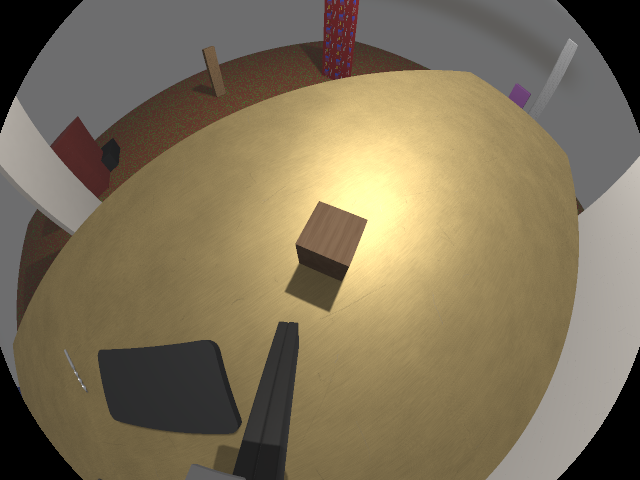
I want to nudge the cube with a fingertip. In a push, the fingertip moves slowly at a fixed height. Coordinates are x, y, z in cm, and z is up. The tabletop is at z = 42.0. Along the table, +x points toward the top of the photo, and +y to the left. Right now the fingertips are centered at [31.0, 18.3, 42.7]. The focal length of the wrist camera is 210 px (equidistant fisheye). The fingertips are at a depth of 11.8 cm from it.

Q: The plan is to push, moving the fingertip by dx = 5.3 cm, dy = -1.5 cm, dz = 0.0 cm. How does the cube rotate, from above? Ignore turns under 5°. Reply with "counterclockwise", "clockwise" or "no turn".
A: clockwise

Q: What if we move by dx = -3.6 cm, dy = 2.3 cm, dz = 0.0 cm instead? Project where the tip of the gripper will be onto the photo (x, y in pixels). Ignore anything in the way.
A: [251, 385]
